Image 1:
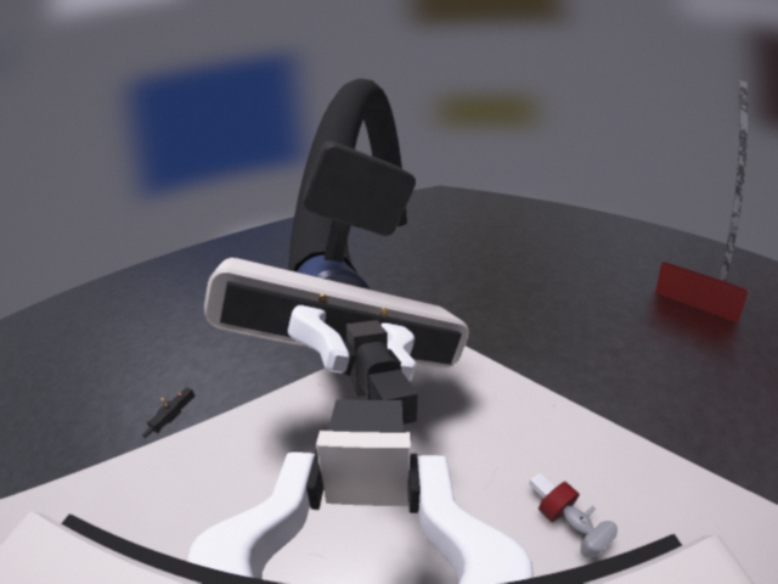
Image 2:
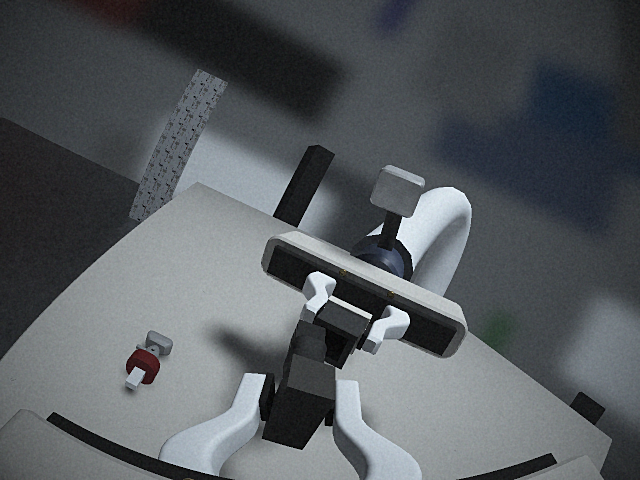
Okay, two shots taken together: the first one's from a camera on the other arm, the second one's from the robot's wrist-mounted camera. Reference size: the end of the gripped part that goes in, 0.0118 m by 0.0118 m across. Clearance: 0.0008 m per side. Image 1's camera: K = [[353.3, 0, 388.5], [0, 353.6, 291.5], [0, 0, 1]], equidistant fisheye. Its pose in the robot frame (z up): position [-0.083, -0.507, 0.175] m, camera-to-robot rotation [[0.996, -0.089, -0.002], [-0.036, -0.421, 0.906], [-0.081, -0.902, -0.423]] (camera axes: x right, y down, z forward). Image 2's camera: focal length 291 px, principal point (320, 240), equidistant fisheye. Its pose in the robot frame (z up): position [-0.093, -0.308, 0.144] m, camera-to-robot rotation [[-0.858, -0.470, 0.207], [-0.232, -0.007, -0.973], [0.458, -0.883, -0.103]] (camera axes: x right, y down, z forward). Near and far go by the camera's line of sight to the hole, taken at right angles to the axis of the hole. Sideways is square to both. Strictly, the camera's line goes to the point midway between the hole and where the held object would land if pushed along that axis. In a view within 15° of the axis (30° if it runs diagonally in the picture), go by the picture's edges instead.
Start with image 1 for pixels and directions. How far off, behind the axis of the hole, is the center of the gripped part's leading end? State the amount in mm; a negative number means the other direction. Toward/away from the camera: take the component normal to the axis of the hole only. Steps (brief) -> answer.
Image 1: tip at (401, 411), hole at (369, 425)
Image 2: tip at (307, 333), hole at (329, 344)
Let g be the gap along the axis, d the offset away from image 1's camera, and s the offset to the right in image 1
s ≈ 9.9 mm
In image 1 it looks 5.4 mm out along the axis: 0.6 g - 0.79 d + 0.06 s = 5.4
In image 2 it looks 1.5 mm out along the axis: 0.54 g + 0.83 d + 0.14 s = 1.5
Solving: g = 4.4 mm, d = -2.7 mm
Answer: -2.7

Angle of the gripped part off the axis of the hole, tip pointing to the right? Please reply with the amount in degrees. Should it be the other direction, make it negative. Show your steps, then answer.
Tip at (401, 411)
30 mm back along its center line: (375, 370)
If it were straight, that would be at (399, 368)
The difference has a component of 23.9 px to the left
At about 2.53 px/mm, that's 23.9 / 2.53 = 9.4 mm
Its rear end leans asin(9.4 / 30) = 18° that way, so its tip points to the right
Answer: 18

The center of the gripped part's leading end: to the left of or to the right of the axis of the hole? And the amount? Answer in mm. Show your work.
Tip at (401, 411), hole at (369, 425)
Gap along the axis ≈ 4.4 mm
Pushed straight in, it lands at (401, 419)
Its miss has a component of 31.6 px to the right
Scale that way ≈ 3.2 px/mm
Offset = 31.6 / 3.2 = 9.9 mm
Answer: right, 9.9 mm

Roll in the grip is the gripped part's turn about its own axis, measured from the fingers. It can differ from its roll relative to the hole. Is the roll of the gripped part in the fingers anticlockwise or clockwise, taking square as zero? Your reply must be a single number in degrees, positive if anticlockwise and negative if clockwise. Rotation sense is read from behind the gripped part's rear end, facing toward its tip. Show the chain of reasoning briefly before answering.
Across its tip, its midline runs from (384, 414) to (417, 408)
Square in the fingers, that would run from (385, 410) to (416, 412)
So it's rolled about 19° clockwise
Answer: -19
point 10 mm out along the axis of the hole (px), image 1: (371, 408)
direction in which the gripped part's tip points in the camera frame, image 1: [0.31, 0.25, -0.92]
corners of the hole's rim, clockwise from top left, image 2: (321, 325), (348, 339), (337, 361), (311, 348)
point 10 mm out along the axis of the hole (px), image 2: (322, 354)
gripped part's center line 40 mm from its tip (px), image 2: (298, 400)
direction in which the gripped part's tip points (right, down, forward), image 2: [0.04, -0.25, 0.97]
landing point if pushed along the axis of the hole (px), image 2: (311, 329)
